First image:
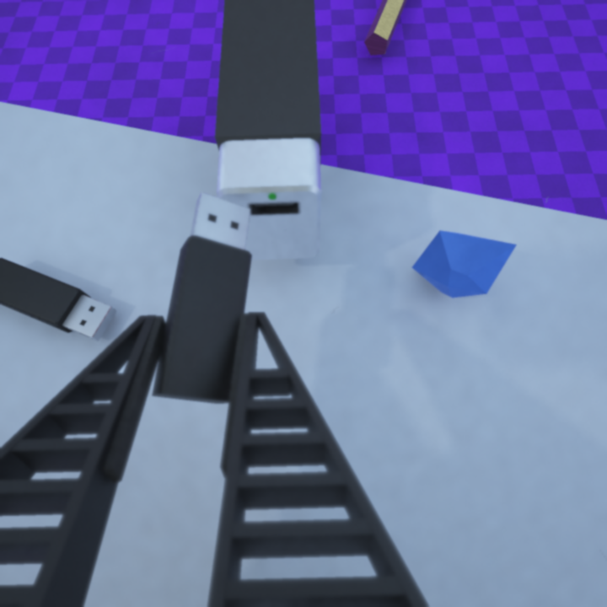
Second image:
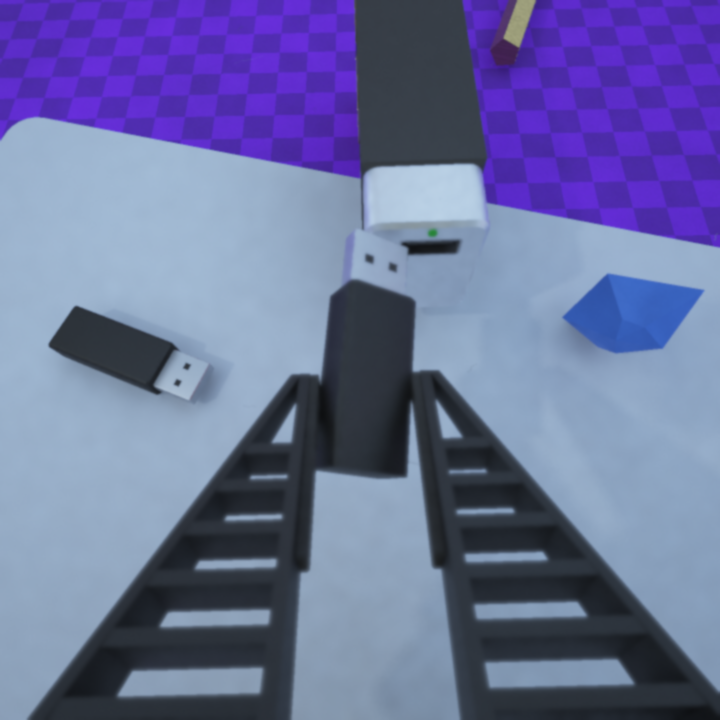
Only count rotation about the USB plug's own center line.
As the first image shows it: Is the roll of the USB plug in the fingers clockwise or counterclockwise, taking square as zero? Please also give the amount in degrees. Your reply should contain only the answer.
30° clockwise

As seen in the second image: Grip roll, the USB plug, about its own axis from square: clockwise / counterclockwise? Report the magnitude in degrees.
30° clockwise

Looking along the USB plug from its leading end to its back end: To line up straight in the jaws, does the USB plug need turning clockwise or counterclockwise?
clockwise

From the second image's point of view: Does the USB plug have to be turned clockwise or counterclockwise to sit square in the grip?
counterclockwise
